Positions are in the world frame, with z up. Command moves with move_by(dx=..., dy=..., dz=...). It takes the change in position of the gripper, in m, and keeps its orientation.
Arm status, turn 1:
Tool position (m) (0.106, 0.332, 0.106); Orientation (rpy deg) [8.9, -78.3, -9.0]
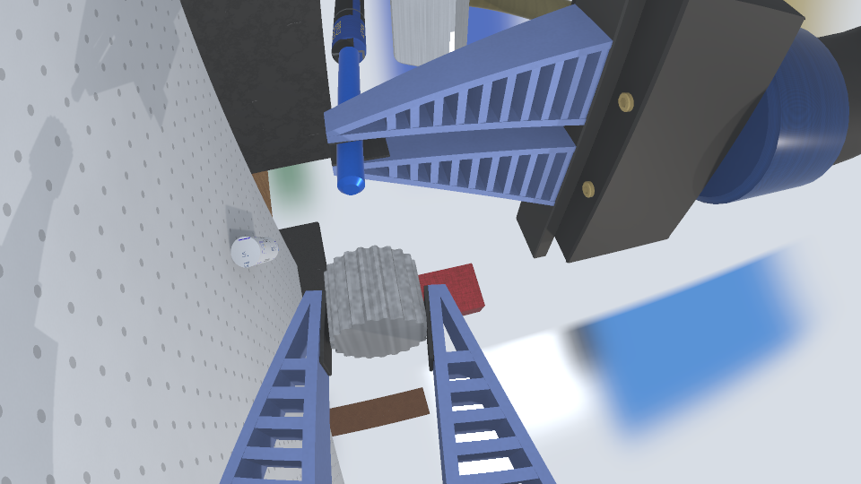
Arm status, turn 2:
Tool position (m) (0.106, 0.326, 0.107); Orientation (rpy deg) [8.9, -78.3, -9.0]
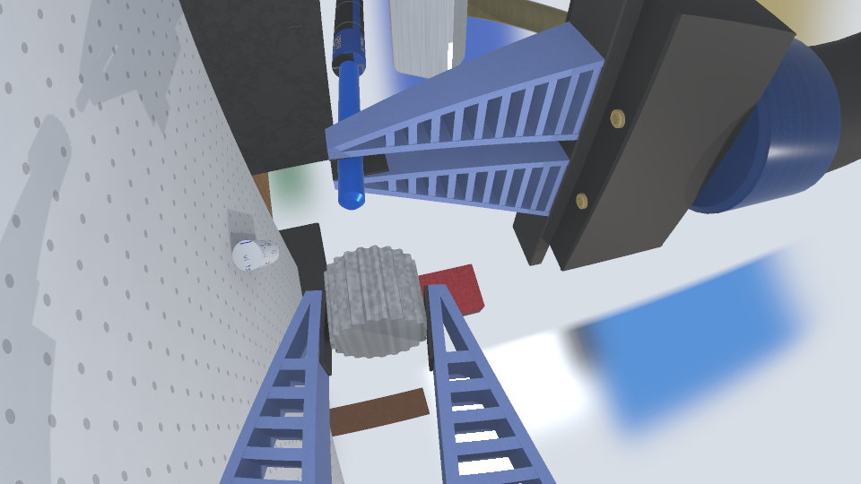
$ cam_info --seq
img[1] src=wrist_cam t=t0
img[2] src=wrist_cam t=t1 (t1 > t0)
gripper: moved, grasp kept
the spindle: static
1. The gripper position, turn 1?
(0.106, 0.332, 0.106)

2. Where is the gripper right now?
(0.106, 0.326, 0.107)

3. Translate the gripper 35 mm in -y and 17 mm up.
move_by(dx=0.000, dy=-0.035, dz=0.017)
